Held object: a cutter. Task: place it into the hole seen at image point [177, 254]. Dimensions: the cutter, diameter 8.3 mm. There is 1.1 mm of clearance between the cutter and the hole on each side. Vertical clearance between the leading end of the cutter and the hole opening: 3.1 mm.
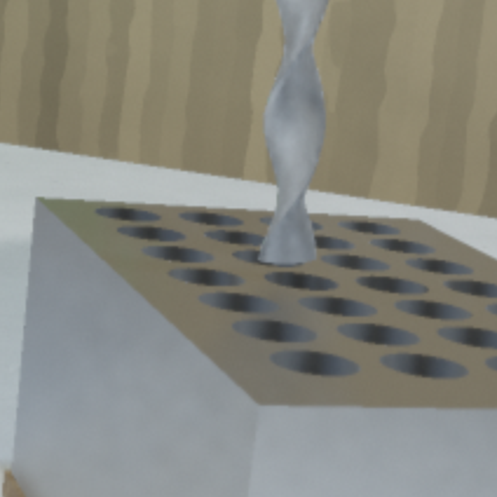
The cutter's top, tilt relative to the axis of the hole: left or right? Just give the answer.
left
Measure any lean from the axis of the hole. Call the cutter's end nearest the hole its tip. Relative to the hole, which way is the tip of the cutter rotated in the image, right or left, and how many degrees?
Right, 4.3 degrees
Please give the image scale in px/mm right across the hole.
7.1
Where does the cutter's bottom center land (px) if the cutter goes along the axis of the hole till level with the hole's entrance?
(284, 280)
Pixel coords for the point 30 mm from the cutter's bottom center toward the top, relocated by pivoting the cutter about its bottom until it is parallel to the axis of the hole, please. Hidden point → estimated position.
(315, 37)
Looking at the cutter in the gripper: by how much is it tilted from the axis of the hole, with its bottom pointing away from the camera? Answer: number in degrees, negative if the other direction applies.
10.5
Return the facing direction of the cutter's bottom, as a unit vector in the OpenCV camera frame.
[-0.04, 0.90, 0.43]
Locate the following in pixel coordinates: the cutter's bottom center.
(287, 258)
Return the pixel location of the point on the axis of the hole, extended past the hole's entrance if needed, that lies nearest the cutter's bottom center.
(180, 232)
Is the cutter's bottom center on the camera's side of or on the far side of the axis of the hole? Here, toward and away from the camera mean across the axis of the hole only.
camera's side
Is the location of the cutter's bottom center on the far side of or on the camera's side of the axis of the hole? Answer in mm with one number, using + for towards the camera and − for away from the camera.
9.4
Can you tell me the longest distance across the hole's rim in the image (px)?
74 px
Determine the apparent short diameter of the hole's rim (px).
15 px
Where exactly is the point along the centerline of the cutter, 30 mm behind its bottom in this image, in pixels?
(298, 42)
